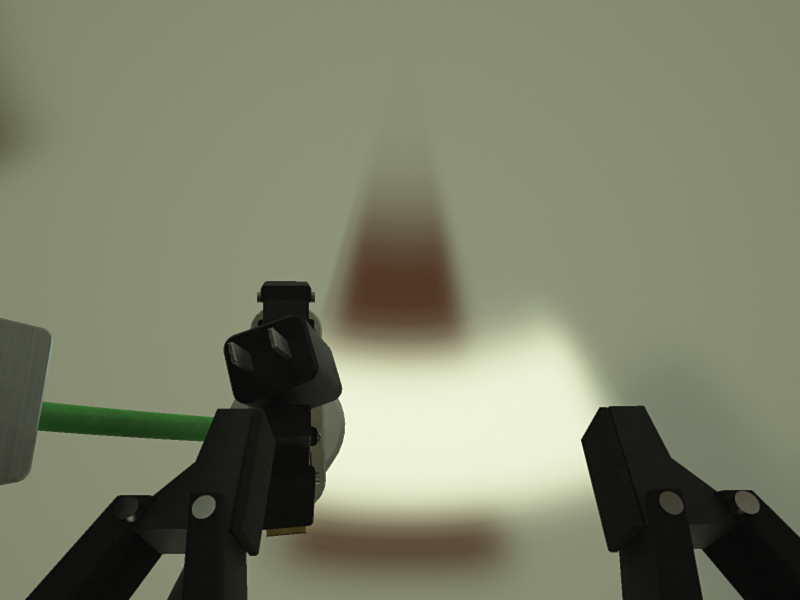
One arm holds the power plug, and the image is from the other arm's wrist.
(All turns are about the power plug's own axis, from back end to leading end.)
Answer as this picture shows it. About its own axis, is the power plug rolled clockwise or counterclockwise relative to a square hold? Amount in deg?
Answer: counterclockwise, 14°
